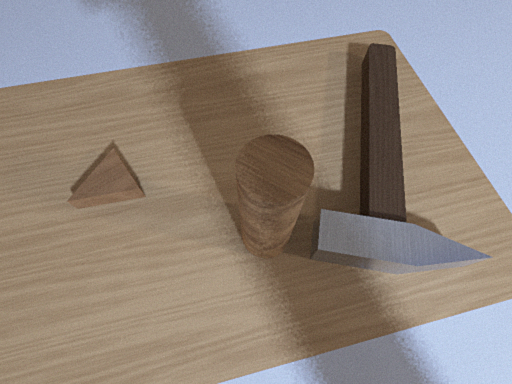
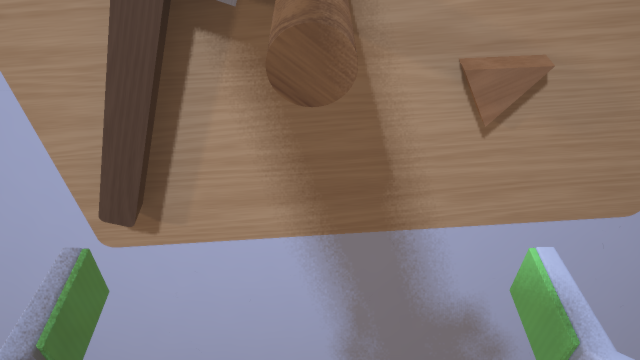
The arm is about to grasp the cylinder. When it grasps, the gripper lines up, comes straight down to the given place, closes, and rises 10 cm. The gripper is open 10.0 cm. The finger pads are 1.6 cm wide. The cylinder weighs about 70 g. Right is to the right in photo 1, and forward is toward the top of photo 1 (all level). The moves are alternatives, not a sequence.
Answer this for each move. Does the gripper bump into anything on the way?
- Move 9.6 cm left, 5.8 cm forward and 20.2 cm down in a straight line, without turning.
Yes
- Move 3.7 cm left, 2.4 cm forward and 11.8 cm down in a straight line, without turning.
No
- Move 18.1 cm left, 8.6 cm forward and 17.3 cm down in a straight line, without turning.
No
